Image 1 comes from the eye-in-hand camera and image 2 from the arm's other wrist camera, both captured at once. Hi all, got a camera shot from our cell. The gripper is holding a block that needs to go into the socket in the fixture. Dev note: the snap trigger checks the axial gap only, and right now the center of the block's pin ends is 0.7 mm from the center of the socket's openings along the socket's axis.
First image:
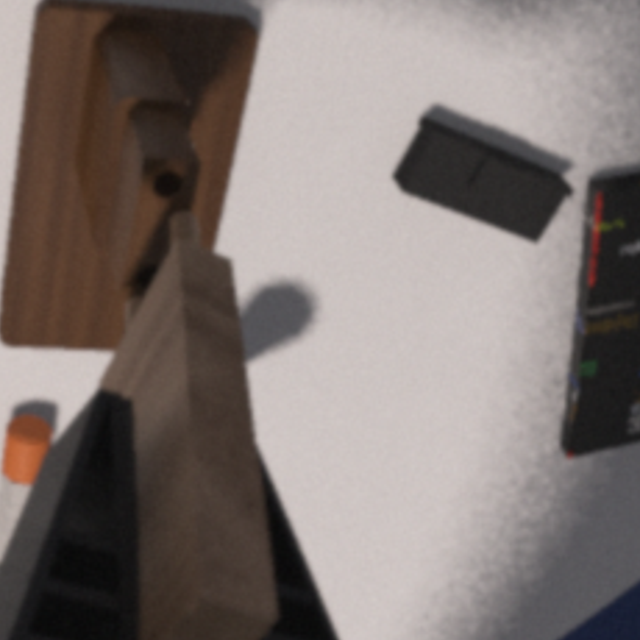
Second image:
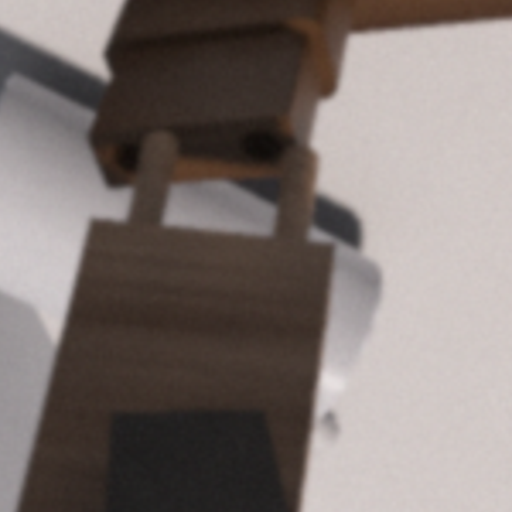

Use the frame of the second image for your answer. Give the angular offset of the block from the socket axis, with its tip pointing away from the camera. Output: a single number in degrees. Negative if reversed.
-7
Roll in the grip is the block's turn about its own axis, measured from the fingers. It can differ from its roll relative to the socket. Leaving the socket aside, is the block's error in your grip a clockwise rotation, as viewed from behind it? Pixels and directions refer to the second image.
No
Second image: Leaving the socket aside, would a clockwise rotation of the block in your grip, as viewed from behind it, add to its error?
No
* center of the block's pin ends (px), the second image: [232, 146]
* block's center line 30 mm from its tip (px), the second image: [193, 354]
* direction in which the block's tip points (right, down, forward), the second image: [0.20, -0.82, 0.54]
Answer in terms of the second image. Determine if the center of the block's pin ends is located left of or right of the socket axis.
right
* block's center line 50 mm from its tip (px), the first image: [169, 477]
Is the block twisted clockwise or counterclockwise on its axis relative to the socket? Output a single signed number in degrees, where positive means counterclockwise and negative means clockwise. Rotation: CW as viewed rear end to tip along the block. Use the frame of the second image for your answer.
-16
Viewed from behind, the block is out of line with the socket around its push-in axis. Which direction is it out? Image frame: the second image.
Clockwise
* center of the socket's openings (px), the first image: [159, 232]
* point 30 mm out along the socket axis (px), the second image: [140, 333]
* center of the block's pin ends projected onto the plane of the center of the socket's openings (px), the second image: [233, 143]
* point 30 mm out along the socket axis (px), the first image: [195, 348]
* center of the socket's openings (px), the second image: [194, 153]
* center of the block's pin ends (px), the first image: [160, 264]
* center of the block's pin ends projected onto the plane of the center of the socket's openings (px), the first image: [159, 261]
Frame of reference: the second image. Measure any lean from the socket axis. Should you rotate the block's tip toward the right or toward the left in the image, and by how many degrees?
Toward the right, 4°
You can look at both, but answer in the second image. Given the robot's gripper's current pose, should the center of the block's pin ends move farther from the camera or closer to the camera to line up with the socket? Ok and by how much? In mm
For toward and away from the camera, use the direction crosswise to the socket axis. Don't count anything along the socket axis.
farther, 3.3 mm
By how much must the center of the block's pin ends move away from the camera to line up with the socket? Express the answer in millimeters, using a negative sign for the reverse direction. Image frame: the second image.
3.3
